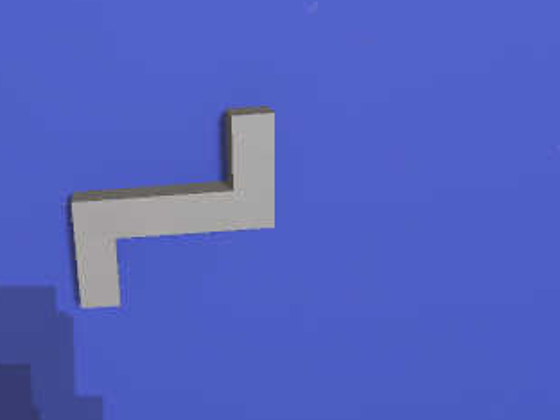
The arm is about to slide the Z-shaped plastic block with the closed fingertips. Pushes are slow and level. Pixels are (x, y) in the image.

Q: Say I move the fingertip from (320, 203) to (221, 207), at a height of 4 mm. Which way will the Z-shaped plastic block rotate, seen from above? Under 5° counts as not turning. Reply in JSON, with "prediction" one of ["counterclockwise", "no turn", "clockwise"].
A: {"prediction": "no turn"}
